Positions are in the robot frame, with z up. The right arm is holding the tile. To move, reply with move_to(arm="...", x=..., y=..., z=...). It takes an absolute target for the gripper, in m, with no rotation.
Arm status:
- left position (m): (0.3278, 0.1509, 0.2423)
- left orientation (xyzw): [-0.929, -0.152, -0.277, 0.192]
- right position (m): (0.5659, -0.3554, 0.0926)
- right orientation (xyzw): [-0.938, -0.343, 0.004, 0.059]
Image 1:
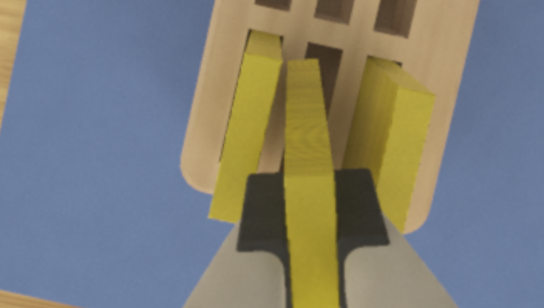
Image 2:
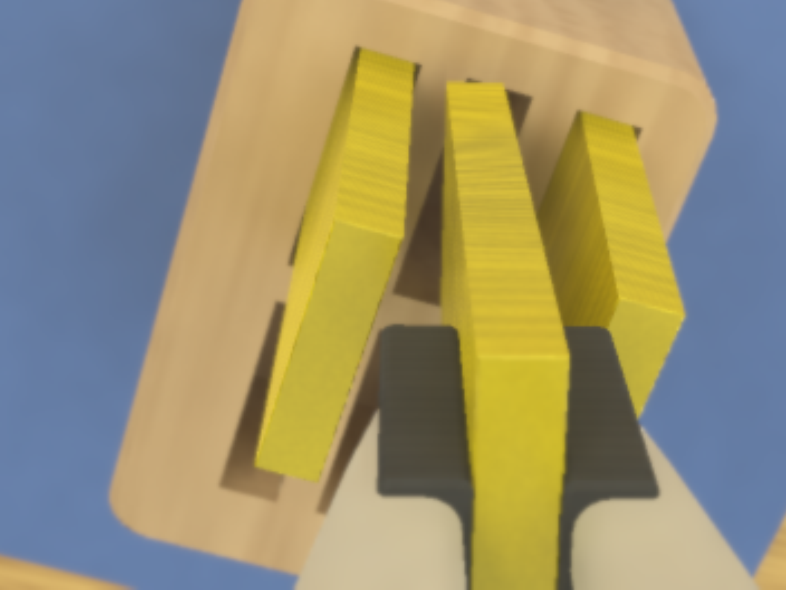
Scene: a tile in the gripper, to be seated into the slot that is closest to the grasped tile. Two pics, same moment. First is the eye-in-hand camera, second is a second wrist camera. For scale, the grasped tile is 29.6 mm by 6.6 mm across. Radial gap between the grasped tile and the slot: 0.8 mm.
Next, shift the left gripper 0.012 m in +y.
move_to(arm="left", x=0.3278, y=0.1629, z=0.2423)
